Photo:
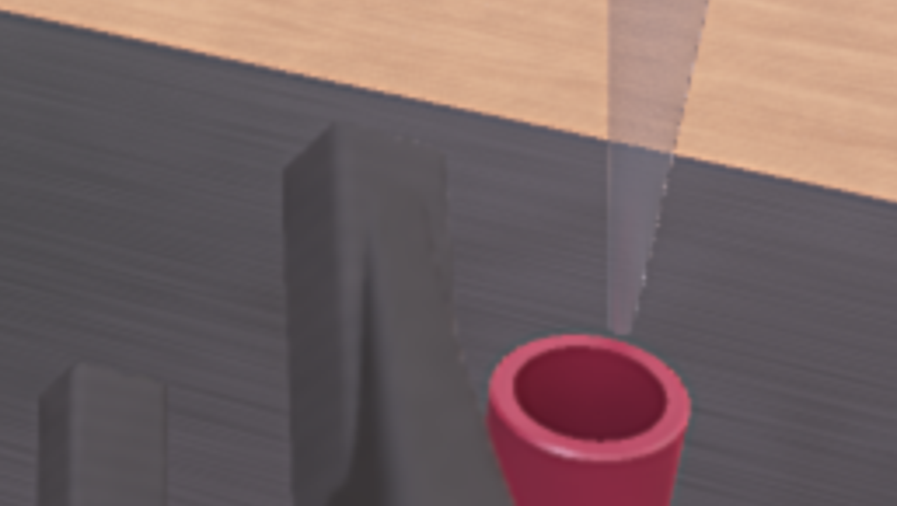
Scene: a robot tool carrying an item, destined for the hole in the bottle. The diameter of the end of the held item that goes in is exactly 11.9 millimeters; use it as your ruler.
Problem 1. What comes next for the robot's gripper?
Swing the item's back end 3° to the right, pivoting on its bottom. Move the item 2.0 mm to the left and 11.1 mm nearer to the camera. Then push it straight in.
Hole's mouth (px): (589, 392)
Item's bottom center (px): (621, 328)
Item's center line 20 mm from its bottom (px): (640, 157)
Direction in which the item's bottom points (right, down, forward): [0.02, 0.76, 0.65]
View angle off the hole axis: 52°
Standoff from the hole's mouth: 0.2 mm
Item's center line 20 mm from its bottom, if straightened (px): (651, 159)
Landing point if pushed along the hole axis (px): (621, 330)
